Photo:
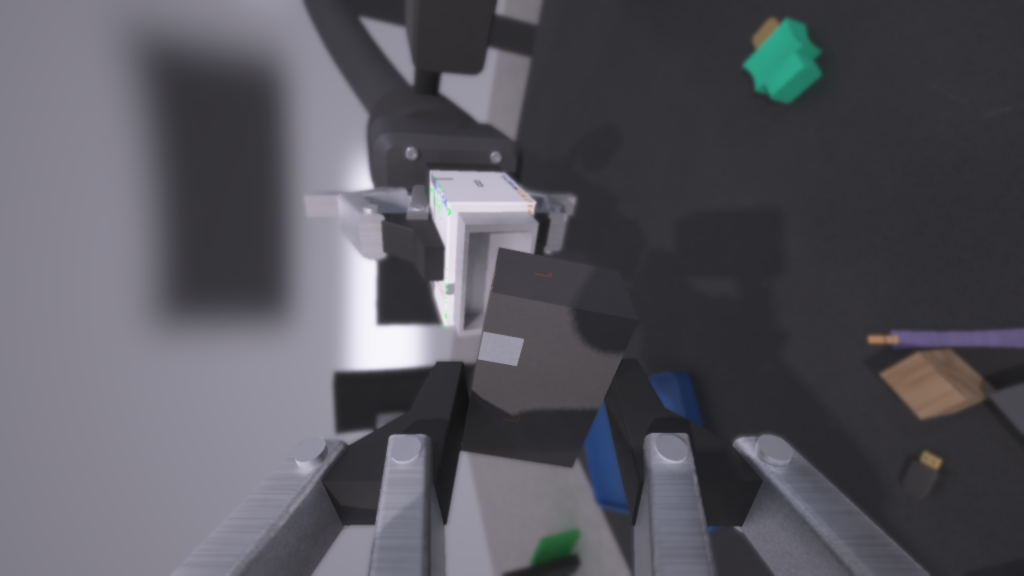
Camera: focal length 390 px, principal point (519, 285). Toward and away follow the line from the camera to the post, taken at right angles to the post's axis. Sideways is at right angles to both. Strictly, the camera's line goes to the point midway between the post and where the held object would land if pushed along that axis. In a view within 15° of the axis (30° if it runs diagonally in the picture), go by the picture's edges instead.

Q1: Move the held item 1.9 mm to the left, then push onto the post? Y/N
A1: No. Swing the held item's back end 18° to the right and 12° further from the camera, pivoting on its leading end. Roll it 5° anticlockwise, as seen from its back end. Then make that move, and guide it straight on.

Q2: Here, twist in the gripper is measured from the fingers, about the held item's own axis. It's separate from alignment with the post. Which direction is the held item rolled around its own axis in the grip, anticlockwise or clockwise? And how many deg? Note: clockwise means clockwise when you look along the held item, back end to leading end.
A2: Clockwise, 14°

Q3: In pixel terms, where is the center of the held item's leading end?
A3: (536, 336)

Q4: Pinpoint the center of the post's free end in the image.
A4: (496, 282)

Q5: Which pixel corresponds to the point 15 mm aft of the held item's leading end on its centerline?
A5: (537, 380)

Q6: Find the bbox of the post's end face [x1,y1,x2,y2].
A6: [458, 223, 538, 337]

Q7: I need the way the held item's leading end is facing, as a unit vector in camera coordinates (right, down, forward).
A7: [0.02, -0.50, 0.86]

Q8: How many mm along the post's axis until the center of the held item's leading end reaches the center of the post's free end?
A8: 27.6 mm

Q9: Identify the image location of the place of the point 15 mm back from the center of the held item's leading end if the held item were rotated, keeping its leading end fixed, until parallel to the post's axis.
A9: (563, 379)

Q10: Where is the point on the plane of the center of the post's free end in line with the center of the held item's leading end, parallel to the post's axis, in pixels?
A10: (501, 278)
